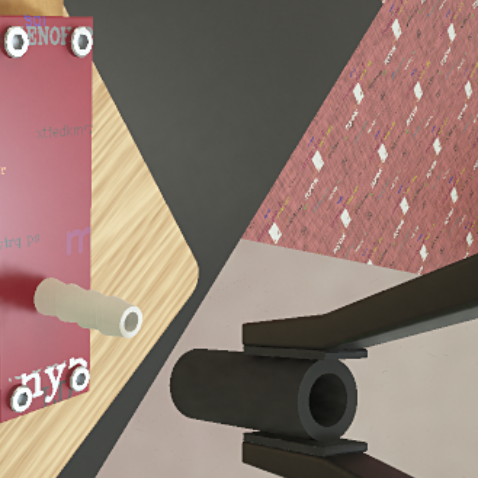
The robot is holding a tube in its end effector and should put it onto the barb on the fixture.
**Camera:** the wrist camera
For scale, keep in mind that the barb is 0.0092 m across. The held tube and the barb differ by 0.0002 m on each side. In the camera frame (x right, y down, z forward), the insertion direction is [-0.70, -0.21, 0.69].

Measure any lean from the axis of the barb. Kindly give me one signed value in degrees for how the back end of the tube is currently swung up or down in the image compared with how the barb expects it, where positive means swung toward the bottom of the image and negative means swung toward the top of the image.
-8.1°

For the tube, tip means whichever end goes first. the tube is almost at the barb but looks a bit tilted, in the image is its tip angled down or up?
its tip is angled down.

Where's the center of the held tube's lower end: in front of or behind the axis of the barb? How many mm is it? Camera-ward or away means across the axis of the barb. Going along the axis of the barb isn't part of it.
7 mm behind

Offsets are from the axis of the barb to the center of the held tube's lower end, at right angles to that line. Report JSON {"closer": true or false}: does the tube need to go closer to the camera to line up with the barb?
{"closer": true}

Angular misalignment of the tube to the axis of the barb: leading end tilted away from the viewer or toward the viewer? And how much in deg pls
16.4 degrees away

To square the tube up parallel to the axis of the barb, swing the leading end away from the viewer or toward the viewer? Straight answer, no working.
Toward
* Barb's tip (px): [131, 322]
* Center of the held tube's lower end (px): [197, 383]
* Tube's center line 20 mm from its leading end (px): [262, 391]
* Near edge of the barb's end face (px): [121, 318]
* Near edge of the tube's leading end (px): [169, 376]
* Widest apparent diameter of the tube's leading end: 70 px
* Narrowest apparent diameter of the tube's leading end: 55 px
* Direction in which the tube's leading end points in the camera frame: [-0.52, 0.00, 0.85]

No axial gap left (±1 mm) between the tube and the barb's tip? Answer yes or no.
No
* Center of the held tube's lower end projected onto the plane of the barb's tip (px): [138, 362]
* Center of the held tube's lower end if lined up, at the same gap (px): [191, 340]
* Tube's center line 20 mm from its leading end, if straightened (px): [276, 411]
